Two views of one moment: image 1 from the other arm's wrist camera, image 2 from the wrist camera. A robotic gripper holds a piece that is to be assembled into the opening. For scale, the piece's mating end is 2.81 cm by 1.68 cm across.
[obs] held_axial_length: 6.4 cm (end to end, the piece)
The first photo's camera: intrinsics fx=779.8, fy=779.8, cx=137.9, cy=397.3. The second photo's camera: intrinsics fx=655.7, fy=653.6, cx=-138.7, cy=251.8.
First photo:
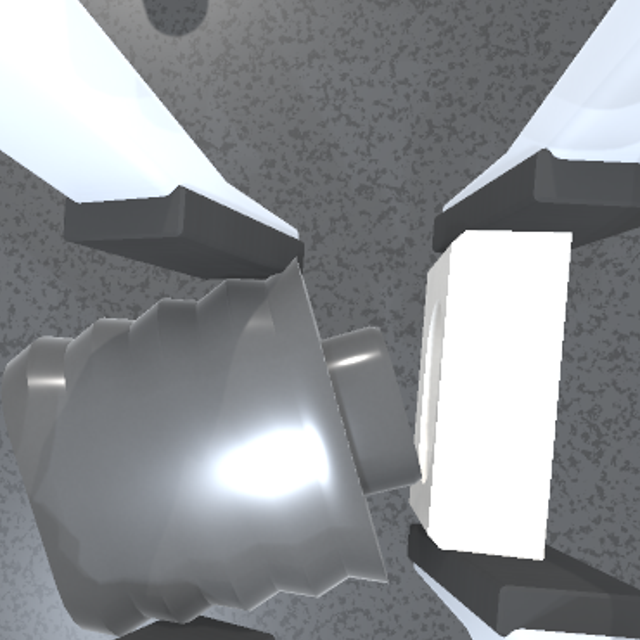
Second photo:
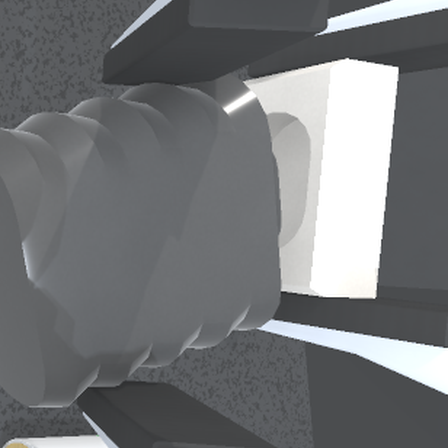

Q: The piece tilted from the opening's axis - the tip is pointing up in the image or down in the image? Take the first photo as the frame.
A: up

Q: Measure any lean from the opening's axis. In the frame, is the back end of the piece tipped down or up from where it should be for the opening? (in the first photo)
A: down

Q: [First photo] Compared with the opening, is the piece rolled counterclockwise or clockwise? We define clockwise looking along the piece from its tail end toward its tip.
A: clockwise

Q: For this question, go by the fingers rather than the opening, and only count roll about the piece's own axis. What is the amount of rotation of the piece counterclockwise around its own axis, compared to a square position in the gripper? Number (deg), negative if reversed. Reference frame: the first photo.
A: -7

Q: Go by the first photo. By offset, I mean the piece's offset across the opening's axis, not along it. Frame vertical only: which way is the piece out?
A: Toward the bottom

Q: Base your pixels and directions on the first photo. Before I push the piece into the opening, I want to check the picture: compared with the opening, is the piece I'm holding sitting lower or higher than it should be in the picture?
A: lower
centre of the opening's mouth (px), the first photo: (430, 391)
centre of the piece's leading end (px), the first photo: (400, 403)
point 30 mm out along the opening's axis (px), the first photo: (251, 379)
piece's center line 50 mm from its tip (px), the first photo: (128, 473)
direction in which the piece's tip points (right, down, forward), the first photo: [0.93, -0.26, -0.25]
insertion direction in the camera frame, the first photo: [0.97, 0.07, -0.24]
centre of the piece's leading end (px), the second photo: (247, 191)
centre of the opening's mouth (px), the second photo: (266, 182)
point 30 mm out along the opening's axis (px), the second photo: (153, 172)
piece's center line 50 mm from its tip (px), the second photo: (53, 258)
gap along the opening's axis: 4.6 mm
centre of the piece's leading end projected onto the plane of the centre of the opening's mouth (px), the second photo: (264, 193)
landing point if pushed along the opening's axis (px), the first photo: (428, 405)
